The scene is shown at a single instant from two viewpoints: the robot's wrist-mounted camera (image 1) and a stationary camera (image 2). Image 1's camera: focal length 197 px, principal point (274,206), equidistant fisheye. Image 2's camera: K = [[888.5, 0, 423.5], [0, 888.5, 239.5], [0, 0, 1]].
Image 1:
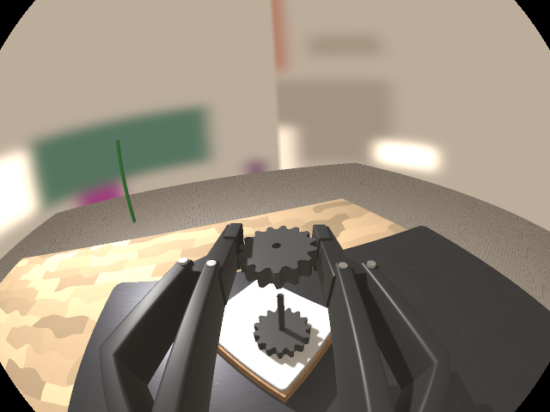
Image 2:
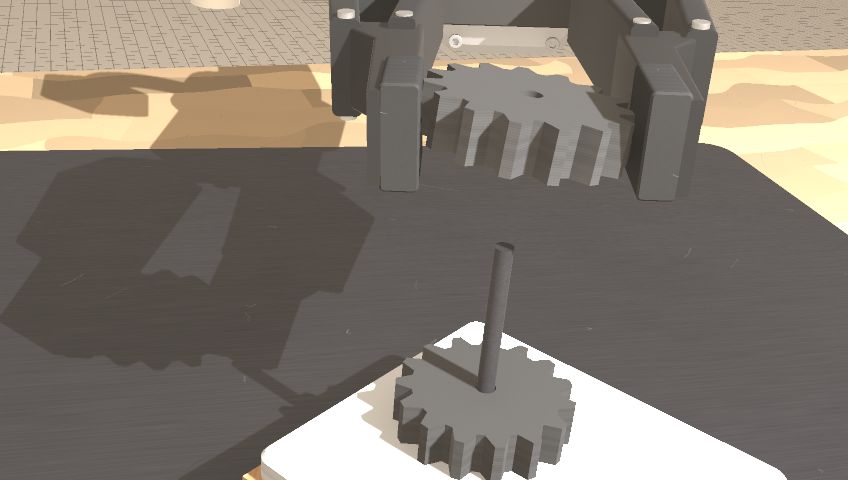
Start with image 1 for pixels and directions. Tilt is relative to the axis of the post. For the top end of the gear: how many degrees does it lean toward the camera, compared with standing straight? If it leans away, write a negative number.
+2.1°

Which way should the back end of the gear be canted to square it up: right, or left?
It should be canted right.

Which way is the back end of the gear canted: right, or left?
It's canted left.

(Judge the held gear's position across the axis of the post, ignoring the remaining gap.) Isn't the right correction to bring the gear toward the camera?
Yes
